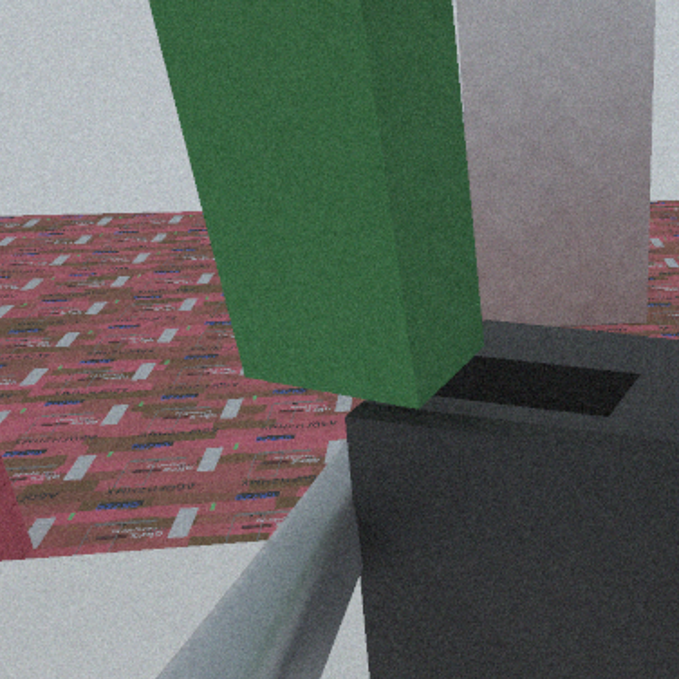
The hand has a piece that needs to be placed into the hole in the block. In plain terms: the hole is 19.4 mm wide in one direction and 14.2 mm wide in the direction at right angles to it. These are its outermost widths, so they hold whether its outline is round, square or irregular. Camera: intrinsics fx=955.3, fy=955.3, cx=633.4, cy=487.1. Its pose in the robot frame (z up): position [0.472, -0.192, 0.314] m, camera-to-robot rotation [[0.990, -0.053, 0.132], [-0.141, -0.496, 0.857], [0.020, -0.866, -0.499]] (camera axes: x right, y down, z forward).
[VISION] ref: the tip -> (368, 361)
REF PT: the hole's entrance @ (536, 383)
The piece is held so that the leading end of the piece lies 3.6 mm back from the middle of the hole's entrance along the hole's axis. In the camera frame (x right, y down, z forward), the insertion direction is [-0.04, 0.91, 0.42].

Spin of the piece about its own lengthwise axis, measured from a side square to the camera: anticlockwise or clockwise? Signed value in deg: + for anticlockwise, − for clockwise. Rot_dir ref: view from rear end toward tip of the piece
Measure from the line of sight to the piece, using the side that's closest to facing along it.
-36

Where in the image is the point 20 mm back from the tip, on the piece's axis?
(333, 155)

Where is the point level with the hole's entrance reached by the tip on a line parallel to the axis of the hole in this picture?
(371, 395)

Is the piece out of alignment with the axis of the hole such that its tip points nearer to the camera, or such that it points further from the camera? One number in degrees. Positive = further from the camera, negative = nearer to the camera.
9

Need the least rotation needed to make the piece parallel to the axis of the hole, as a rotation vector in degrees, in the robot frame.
[-9, 3, 0]

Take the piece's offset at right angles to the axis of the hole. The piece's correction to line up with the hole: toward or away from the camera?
Away

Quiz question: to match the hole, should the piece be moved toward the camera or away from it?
Away from it

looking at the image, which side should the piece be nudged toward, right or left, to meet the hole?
right

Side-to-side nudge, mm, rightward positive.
16.8 mm

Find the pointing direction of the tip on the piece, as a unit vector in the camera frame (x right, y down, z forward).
[0.00, 0.82, 0.57]

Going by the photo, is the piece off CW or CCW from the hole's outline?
It's off 5° CW.

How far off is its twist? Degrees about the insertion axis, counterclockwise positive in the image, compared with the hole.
-5

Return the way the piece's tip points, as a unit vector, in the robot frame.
[0.03, 0.08, -1.00]

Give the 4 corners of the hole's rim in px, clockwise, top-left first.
(422, 394), (475, 355), (641, 373), (608, 417)

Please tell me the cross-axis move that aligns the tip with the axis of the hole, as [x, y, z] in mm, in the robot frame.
[16.7, 3.2, -0.8]
